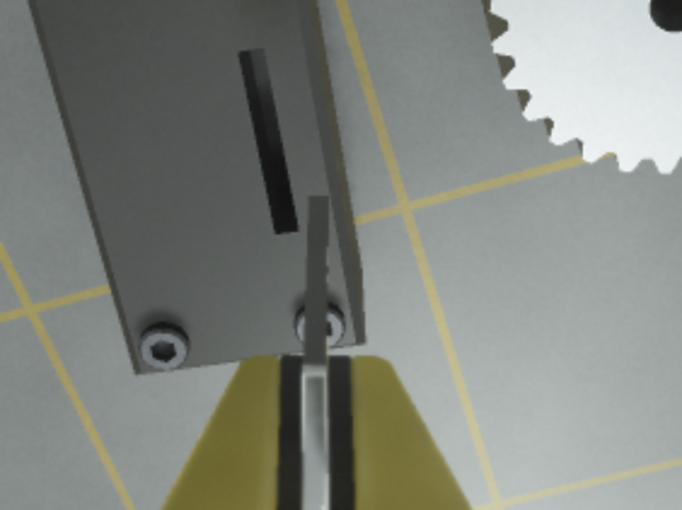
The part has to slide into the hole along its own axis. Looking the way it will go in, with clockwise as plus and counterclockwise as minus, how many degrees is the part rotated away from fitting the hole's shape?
+9°
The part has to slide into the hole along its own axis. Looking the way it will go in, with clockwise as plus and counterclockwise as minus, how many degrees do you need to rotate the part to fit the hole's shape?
-9°
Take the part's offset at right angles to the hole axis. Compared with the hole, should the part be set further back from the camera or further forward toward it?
Further forward
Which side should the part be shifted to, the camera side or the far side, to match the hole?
The camera side, 3 mm.
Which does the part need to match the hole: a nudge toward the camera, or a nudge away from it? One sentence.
It needs a nudge toward the camera.
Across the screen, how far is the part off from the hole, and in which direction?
6 mm to the right
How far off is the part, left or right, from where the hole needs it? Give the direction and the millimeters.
6 mm right
